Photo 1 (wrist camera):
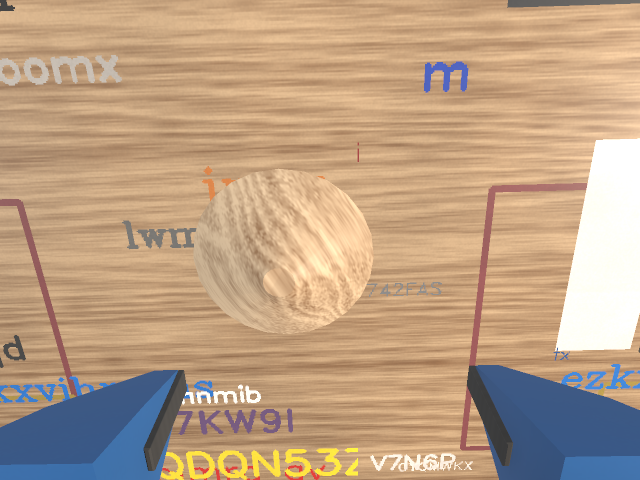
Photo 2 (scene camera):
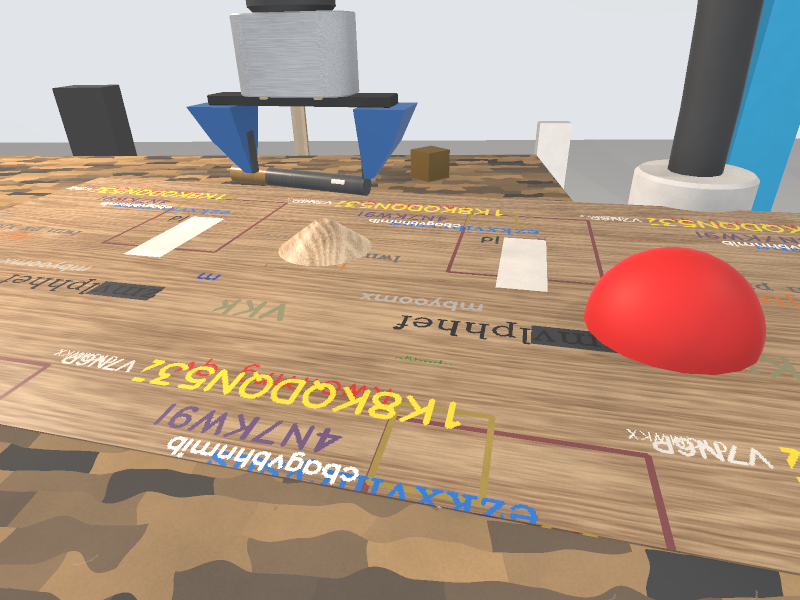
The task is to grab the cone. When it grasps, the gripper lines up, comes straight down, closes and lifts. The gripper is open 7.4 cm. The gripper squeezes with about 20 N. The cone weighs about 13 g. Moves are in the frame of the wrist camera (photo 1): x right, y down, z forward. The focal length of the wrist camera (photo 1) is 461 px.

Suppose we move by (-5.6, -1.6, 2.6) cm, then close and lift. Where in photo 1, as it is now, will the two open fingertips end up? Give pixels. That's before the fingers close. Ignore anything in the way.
(33, 305) and (264, 301)

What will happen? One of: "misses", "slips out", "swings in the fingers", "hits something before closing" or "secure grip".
hits something before closing

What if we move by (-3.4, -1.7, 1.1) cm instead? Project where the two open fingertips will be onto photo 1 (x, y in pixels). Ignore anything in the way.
(77, 307) and (335, 303)

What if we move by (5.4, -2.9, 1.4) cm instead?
(383, 264) and (636, 260)
